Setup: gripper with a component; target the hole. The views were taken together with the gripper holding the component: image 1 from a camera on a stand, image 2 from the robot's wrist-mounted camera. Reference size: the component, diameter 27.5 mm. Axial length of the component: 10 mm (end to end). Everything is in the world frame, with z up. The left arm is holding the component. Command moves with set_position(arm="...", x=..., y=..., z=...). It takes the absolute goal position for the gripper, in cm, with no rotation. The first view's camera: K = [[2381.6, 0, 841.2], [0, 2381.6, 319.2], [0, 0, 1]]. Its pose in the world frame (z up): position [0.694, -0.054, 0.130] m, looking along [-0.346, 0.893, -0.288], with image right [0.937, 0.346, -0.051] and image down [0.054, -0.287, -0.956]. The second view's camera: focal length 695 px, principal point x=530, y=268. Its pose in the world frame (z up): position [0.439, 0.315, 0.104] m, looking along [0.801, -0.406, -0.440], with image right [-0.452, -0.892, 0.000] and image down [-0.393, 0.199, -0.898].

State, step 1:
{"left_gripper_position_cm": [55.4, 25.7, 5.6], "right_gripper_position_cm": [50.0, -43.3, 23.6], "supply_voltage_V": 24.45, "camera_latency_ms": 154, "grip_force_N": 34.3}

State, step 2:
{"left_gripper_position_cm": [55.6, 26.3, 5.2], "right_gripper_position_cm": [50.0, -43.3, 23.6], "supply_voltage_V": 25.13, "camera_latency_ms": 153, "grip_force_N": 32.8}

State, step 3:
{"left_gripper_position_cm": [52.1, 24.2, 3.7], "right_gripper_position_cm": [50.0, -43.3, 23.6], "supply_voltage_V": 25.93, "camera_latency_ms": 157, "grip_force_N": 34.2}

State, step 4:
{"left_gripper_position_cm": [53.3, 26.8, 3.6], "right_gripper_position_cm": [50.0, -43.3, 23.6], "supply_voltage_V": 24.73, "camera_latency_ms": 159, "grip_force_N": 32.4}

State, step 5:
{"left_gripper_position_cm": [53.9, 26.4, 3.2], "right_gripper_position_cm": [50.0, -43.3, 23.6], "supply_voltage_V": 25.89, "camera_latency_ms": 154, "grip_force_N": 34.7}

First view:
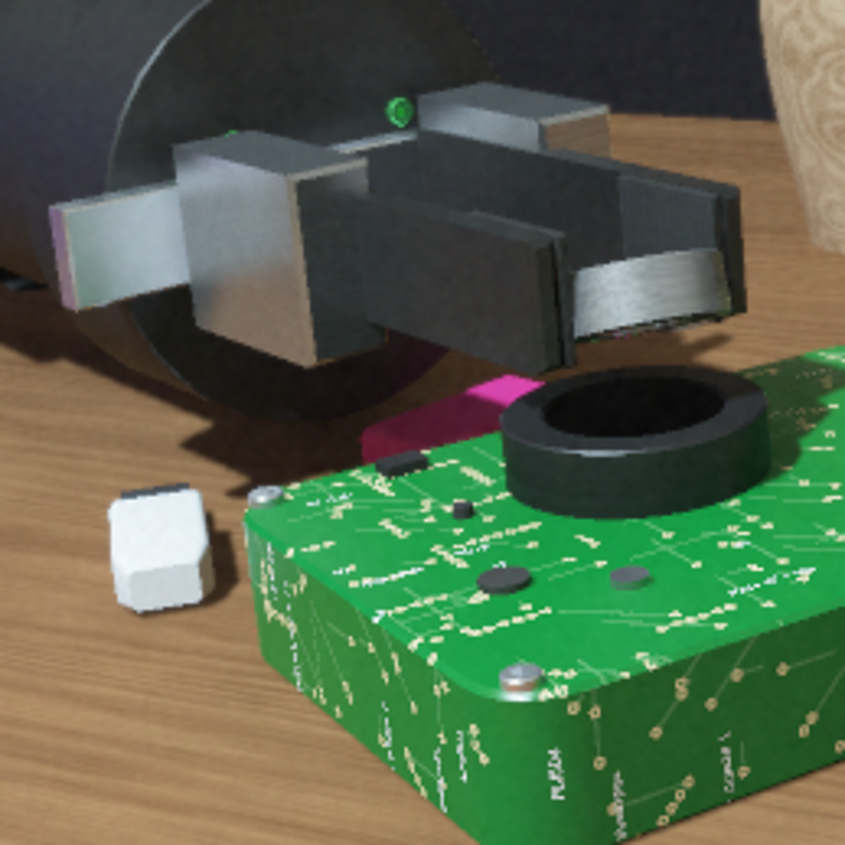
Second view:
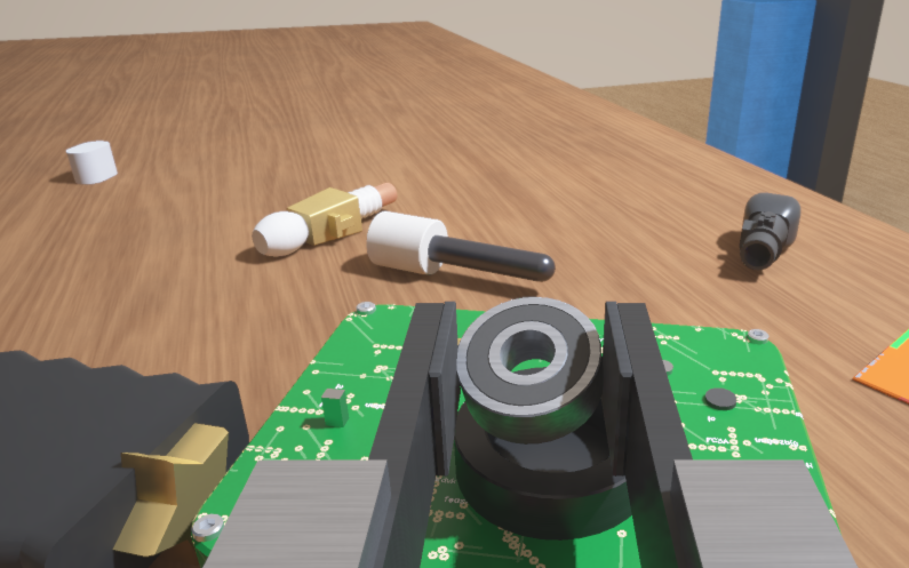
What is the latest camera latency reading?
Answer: 154 ms
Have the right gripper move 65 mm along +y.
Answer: set_position(arm="right", x=50.0, y=-36.8, z=23.6)
